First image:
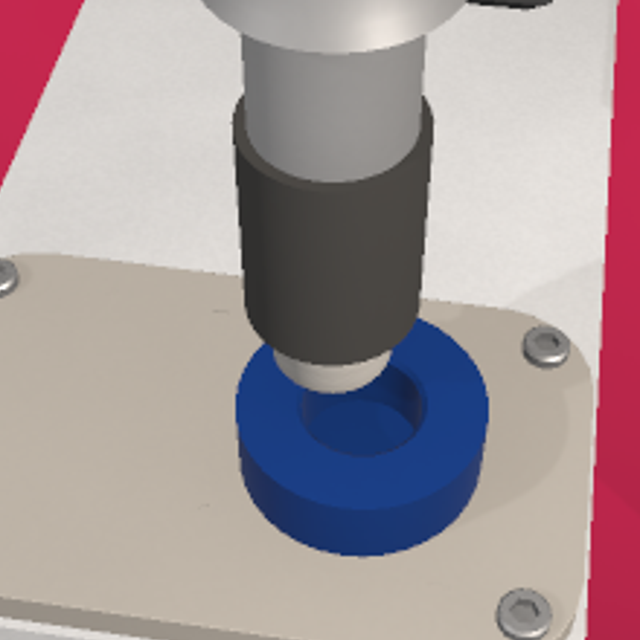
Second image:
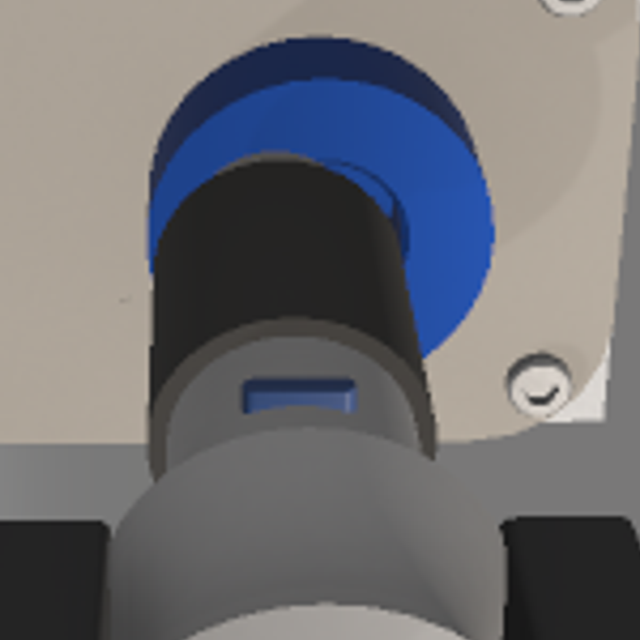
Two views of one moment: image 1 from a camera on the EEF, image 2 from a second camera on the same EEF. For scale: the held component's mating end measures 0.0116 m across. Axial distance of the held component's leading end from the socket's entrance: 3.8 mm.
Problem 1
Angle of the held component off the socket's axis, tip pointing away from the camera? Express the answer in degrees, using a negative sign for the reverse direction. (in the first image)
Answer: 0

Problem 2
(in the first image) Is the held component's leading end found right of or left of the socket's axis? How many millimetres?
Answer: Left, 3 mm

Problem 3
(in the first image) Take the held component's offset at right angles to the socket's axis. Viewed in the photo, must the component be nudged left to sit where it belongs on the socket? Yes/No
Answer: No

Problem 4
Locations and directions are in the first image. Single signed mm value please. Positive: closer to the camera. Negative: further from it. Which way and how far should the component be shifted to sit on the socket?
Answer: 4

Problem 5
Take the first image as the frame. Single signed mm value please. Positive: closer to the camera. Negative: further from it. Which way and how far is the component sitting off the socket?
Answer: -4
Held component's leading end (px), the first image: [332, 348]
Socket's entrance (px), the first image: [362, 402]
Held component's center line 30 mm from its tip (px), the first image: [333, 114]
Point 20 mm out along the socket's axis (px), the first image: [366, 264]
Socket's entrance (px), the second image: [319, 241]
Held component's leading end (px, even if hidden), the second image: [273, 225]
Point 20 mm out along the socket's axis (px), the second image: [337, 379]
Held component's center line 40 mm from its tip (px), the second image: [300, 554]
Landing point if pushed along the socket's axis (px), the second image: [271, 202]
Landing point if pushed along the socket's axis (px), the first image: [331, 372]

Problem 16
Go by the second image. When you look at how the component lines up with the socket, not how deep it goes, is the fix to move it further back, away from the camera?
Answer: Yes

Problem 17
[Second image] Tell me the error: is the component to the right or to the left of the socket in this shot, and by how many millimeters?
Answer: To the left, 3 millimeters

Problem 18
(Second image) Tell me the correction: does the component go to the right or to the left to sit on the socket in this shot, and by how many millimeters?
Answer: To the right, 3 millimeters
